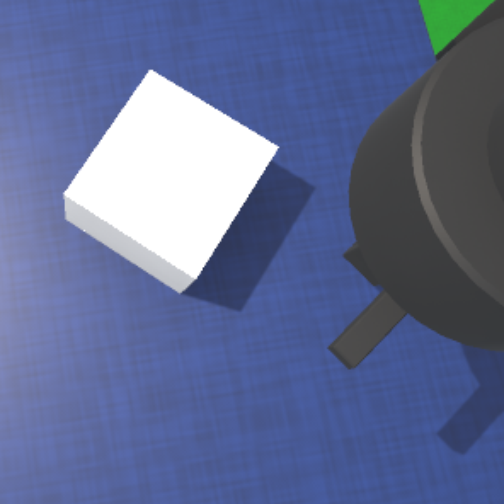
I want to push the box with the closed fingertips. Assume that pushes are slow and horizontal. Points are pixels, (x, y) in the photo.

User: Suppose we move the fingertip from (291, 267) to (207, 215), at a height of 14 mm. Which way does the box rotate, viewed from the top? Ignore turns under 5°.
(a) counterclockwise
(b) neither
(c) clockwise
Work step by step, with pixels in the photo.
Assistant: In the photo, it goes mostly left.
The center of mass is at (165, 185). Projected to the push's height, it's at (163, 190).
The push's line passes through the center of mass.
Pushing left, through the center of mass, slides it with almost no turn.
Answer: b
